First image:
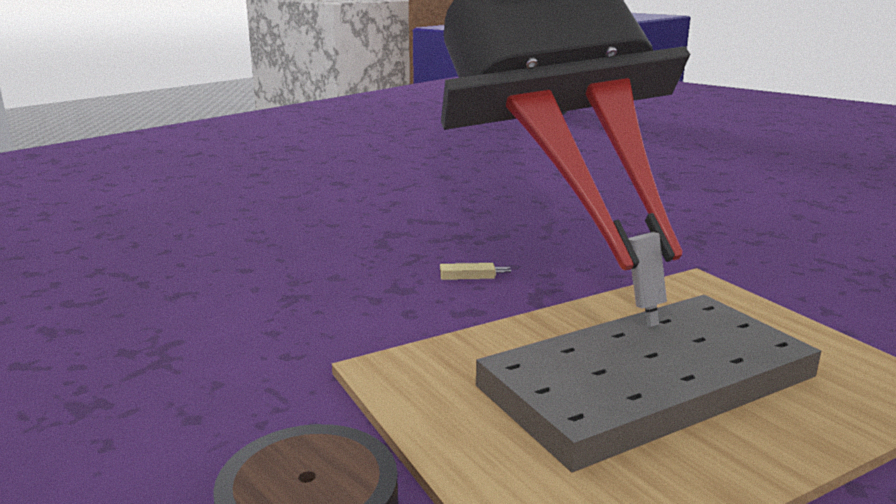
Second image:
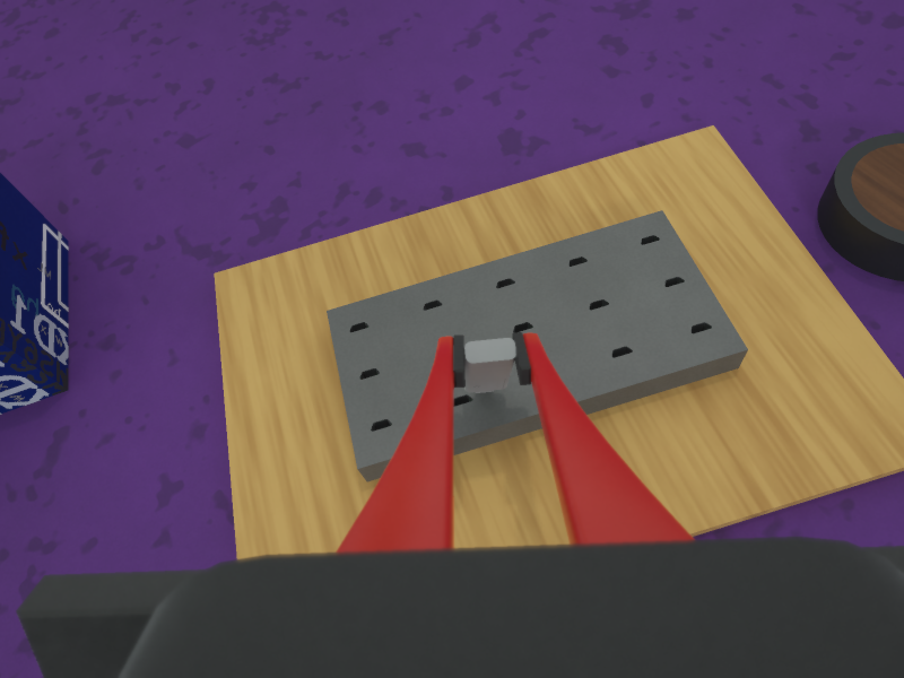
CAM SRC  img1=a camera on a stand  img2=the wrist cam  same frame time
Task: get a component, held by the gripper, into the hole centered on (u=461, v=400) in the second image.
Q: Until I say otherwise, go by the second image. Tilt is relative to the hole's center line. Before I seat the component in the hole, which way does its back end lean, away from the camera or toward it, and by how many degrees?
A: Toward the camera, by 13 degrees.

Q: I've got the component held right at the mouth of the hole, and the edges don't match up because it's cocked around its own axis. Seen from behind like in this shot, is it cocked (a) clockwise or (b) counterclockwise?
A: a

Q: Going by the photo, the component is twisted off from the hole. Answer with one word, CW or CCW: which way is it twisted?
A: CW

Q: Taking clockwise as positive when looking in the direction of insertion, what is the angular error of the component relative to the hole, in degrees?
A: 10°

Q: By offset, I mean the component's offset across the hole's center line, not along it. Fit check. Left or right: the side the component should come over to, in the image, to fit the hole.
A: Left

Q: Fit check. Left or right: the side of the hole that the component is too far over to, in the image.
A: Right

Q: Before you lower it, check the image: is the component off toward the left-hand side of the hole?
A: No

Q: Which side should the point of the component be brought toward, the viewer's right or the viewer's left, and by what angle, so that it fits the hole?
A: The viewer's right, 5°

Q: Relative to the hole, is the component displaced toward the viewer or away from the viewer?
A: Away from the viewer
